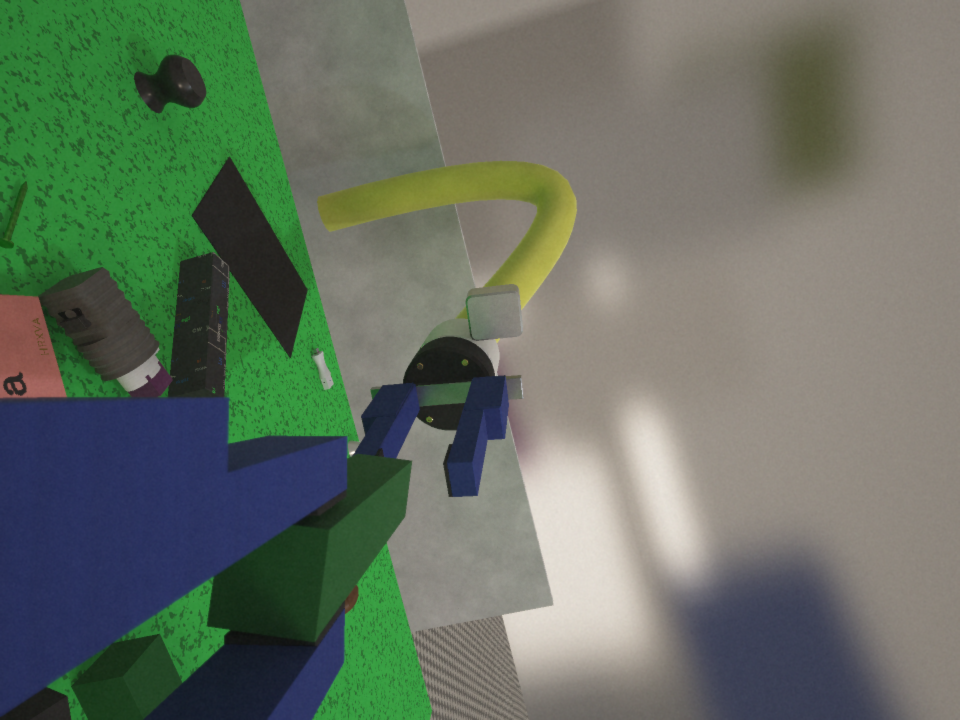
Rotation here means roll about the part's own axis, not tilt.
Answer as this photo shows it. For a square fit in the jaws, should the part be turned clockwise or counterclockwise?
counterclockwise

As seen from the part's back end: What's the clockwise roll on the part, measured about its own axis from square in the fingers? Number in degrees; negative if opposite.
7

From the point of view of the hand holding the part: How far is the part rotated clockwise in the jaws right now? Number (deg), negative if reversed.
7

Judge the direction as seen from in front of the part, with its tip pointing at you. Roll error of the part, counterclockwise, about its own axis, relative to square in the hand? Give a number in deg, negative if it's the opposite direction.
7

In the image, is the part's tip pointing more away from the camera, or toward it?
away
